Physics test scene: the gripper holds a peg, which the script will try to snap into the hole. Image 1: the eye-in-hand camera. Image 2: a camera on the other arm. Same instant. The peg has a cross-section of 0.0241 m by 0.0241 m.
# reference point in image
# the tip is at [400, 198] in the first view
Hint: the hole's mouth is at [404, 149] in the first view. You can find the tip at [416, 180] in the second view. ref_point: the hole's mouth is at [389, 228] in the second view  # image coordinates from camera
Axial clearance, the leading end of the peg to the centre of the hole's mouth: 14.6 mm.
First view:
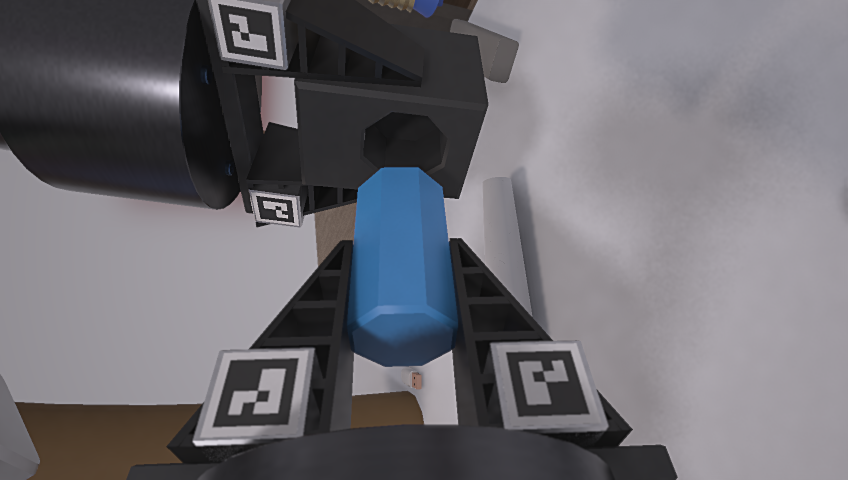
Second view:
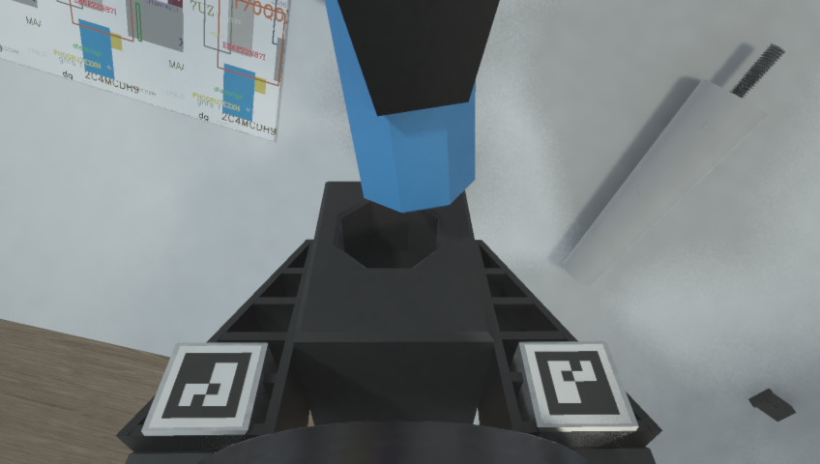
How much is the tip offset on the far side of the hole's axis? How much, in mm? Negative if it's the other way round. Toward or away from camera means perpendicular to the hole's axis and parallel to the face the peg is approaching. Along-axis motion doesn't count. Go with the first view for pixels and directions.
6.0

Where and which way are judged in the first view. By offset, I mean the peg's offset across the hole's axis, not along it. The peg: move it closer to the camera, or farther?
Closer

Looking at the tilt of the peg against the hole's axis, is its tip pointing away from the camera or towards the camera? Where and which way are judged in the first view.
Away

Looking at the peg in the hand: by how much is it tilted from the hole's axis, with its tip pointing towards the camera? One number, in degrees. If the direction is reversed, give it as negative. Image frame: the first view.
-7

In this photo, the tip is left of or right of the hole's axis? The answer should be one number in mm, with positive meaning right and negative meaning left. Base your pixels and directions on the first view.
-0.9

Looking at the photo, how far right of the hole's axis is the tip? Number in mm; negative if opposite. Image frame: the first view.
-0.9

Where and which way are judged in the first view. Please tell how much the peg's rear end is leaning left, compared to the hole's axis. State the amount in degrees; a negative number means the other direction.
-1
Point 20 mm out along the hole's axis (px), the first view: [403, 197]
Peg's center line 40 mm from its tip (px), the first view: [402, 308]
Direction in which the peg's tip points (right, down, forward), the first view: [-0.04, -0.72, 0.69]
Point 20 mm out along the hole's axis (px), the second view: [389, 158]
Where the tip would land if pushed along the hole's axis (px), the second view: [414, 229]
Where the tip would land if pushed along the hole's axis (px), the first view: [401, 164]
